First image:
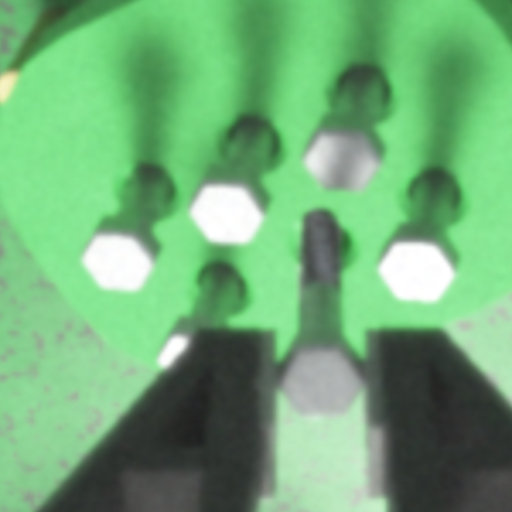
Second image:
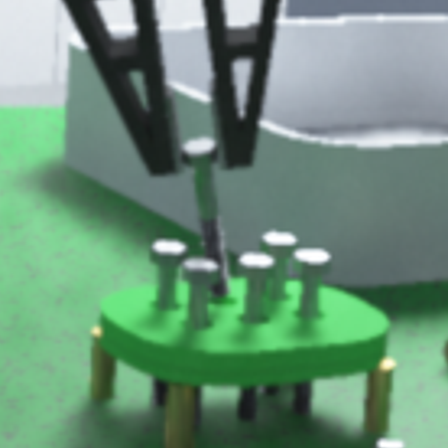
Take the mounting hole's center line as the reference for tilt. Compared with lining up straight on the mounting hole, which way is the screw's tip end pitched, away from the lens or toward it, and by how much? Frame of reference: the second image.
Away from the lens, 11°

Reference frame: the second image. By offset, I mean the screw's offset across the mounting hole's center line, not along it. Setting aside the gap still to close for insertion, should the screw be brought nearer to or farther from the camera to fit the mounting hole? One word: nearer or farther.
farther

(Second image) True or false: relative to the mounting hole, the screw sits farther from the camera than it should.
False

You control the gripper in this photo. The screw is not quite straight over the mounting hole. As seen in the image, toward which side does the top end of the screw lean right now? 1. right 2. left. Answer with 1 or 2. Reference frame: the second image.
2

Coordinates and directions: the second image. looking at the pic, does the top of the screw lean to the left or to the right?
left

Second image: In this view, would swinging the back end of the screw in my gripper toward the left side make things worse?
Yes
